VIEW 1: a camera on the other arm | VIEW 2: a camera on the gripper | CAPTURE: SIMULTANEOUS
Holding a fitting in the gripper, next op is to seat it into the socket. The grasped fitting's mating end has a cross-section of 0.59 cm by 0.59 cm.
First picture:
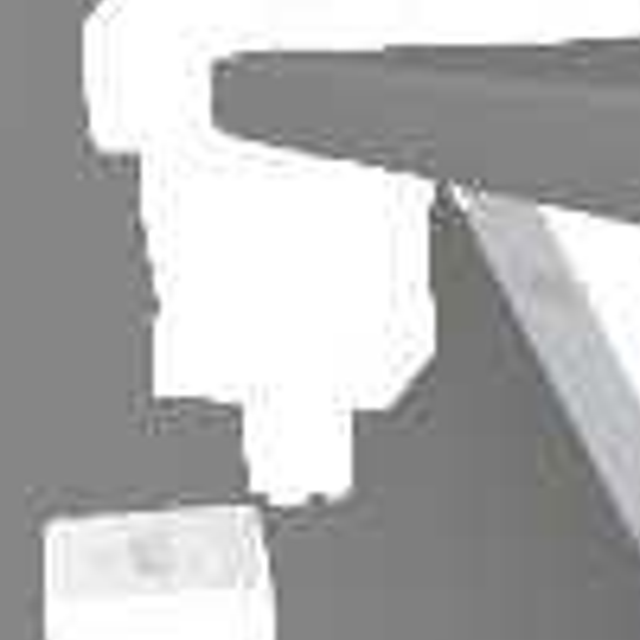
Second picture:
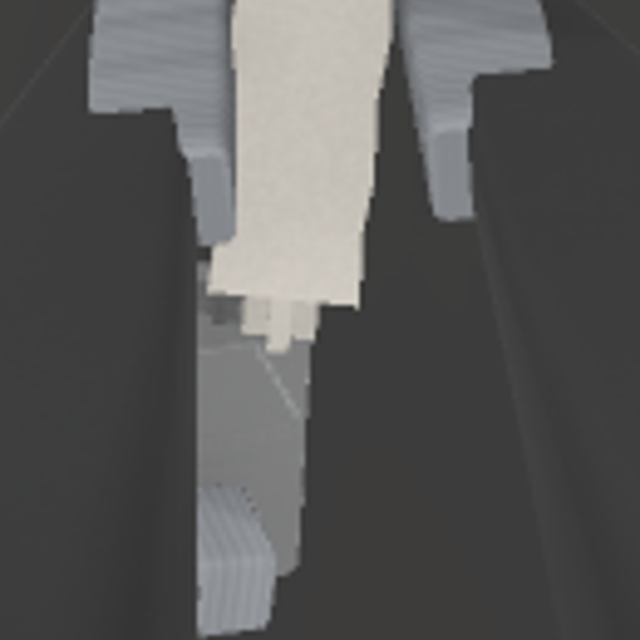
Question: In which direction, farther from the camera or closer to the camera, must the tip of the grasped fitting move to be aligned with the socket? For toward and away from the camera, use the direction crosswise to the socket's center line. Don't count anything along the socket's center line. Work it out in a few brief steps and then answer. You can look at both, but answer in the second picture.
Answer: The second picture: tip at (278, 331), socket at (216, 301)
The first picture: tip at (301, 487), socket at (154, 552)
Let g be the gap along the axis, d the offset away from the second picture's camera, and s the offset to the right in the second picture
s ≈ 5.2 mm
In the second picture it looks -2.1 mm out along the axis: 0.85 g + 0.53 d - 0.01 s = -2.1
In the first picture it looks 8.9 mm across the axis (right is positive): -0.94 d + 0.35 s = 8.9
Solving: g = 2.3 mm, d = -7.5 mm
Final answer: Farther
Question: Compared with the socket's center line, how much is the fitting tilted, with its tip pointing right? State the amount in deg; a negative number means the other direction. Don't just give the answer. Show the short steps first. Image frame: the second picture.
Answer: Tip at (278, 331)
20 mm back along its center line: (301, 105)
If it were straight, that would be at (291, 103)
The difference has a component of 10.0 px right
At about 12.9 px/mm, that's 10.0 / 12.9 = 0.8 mm
Its back end leans asin(0.8 / 20) = 2° that way, so its tip points left
Final answer: -2
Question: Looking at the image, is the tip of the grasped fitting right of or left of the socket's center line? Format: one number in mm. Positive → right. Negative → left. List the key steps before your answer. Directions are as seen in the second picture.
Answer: Tip at (278, 331), socket at (216, 301)
Gap along the axis ≈ 2.4 mm
Pushed straight in, it lands at (277, 357)
Its miss has a component of 62.9 px right
Scale that way ≈ 12.13 px/mm
Offset = 62.9 / 12.13 = 5.2 mm
Final answer: 5.2
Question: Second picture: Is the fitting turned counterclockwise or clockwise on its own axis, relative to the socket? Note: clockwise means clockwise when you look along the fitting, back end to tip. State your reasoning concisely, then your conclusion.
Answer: Across its tip, its midline runs from (242, 327) to (314, 334)
Matched to the socket, that would run from (243, 335) to (312, 326)
So it's rolled about 22° clockwise
Final answer: Clockwise
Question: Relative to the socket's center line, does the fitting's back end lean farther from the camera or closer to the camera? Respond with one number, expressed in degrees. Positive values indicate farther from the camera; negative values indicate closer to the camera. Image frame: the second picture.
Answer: -1
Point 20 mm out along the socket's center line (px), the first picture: (126, 223)
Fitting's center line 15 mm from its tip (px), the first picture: (293, 240)
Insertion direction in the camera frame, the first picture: [0.08, 0.92, 0.39]
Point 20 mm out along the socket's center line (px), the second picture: (227, 84)
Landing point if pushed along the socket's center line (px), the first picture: (303, 524)
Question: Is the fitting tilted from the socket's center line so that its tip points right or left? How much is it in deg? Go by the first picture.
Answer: Left, 2°
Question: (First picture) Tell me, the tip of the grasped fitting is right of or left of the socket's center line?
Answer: Right
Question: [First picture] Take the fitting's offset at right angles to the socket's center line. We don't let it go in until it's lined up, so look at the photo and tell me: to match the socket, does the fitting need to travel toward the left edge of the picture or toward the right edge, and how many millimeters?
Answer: Toward the left edge, 8.9 mm
